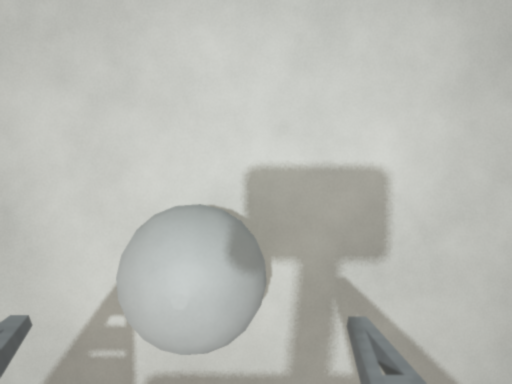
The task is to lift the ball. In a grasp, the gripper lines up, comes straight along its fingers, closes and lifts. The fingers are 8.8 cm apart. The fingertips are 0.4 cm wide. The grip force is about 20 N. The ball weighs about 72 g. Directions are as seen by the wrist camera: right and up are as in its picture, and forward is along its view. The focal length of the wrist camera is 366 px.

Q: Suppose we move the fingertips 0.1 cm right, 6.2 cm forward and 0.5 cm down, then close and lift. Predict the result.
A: It's held firmly, and lifts cleanly.

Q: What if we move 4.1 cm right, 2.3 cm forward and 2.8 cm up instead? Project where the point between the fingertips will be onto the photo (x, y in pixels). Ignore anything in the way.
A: (323, 215)
